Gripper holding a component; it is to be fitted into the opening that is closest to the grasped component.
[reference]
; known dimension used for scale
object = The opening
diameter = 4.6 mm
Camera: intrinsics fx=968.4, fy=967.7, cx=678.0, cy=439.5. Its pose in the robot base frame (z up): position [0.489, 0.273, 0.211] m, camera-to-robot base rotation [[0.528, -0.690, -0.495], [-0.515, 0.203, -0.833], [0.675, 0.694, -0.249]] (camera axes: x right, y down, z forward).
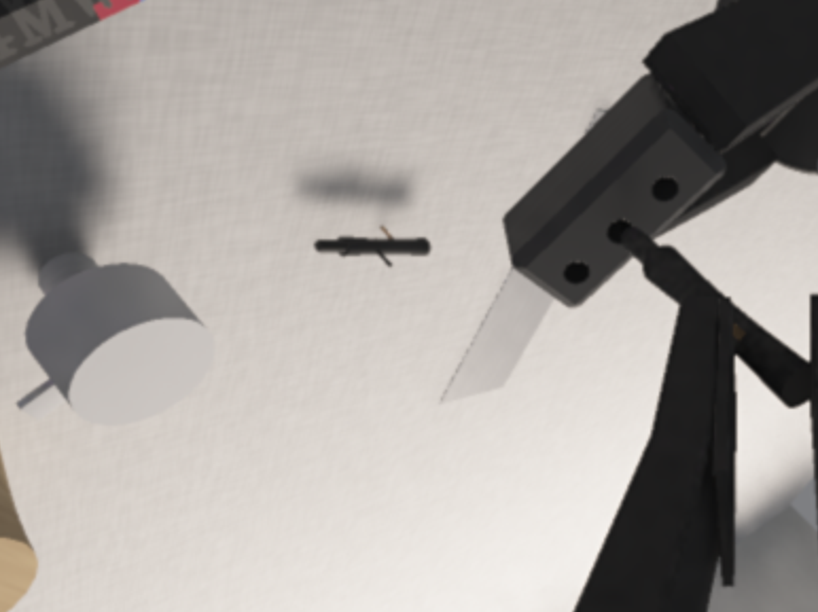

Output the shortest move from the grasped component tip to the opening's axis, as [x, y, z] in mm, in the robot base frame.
[-0.8, 0.8, -0.6]

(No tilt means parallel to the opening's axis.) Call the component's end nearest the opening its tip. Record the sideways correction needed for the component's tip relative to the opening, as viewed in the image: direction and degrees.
Right, 18°

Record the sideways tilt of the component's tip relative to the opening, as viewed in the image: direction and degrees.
Left, 18°

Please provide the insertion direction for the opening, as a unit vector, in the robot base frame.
[0.00, -0.60, -0.80]

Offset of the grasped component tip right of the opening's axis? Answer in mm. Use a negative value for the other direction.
1.3

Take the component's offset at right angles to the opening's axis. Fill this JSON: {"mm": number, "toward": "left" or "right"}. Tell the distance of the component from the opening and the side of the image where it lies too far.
{"mm": 1.3, "toward": "right"}

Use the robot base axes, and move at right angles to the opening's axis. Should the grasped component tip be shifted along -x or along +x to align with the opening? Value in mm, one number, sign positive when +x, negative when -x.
-0.8

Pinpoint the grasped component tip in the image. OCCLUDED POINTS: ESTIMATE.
(629, 236)

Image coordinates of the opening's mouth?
(620, 231)

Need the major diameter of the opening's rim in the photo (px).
27

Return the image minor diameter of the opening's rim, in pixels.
23

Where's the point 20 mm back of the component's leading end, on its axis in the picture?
(692, 291)

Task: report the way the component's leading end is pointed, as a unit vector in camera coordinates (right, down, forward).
[-0.52, -0.56, 0.64]

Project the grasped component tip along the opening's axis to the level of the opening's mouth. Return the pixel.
(627, 230)
